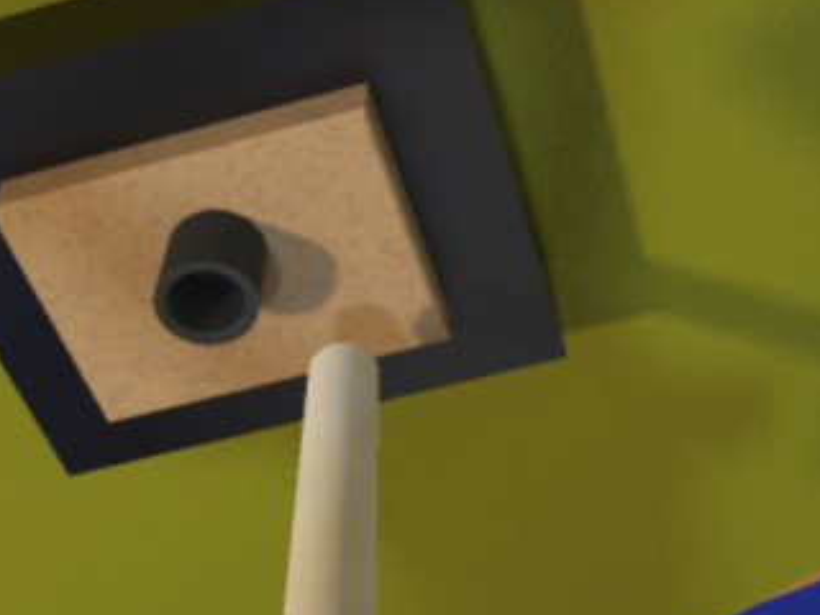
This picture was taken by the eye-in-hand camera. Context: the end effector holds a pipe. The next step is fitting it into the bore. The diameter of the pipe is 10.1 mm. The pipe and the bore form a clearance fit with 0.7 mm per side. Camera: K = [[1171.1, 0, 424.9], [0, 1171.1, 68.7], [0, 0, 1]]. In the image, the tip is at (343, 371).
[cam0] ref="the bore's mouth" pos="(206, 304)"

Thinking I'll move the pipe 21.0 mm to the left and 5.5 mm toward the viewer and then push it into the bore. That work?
Not yet. Swing the pipe's back end 5° away from the viewer, pivoting on its tip. Then make that move, and push it straight in.
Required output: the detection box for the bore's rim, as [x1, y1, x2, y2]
[167, 273, 245, 334]
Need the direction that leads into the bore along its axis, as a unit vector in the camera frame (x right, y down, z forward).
[-0.03, -0.47, 0.88]
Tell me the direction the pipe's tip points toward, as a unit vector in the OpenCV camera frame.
[-0.03, -0.38, 0.92]
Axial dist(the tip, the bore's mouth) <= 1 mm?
no
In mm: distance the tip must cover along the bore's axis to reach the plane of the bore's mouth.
5.1 mm
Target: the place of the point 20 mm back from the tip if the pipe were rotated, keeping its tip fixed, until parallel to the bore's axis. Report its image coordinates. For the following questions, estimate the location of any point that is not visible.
(338, 478)
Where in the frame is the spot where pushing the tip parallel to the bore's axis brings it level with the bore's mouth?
(345, 348)
